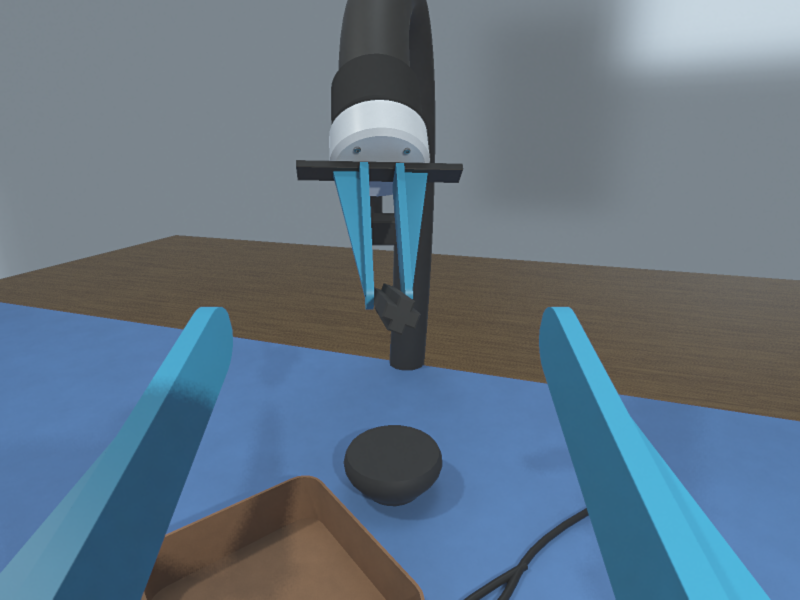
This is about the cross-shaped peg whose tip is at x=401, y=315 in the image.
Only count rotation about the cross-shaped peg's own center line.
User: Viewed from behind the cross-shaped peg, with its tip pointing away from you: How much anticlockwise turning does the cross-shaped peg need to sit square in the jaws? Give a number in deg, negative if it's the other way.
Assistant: -21.1
